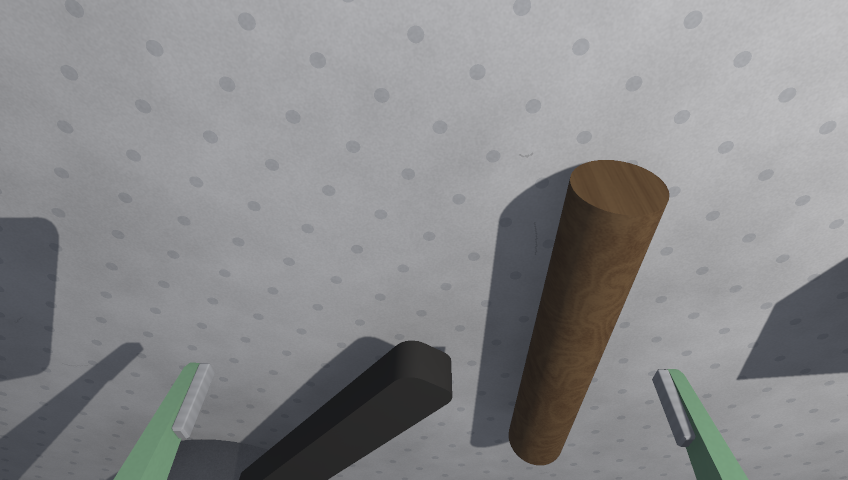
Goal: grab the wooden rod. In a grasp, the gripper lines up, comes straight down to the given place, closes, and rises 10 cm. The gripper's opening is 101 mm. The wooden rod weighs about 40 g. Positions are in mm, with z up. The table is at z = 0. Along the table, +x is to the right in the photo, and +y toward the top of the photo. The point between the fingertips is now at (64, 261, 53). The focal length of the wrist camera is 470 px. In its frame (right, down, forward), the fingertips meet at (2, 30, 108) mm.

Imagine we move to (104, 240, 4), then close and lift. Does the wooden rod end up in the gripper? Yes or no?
Yes

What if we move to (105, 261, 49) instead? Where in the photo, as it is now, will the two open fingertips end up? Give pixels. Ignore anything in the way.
(392, 356) and (828, 362)

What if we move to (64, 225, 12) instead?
(285, 321) and (578, 325)

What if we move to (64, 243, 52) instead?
(237, 401) and (631, 407)

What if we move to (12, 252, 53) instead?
(14, 382) and (427, 388)

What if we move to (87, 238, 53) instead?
(327, 416) and (717, 422)

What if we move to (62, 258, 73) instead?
(171, 461) and (675, 470)
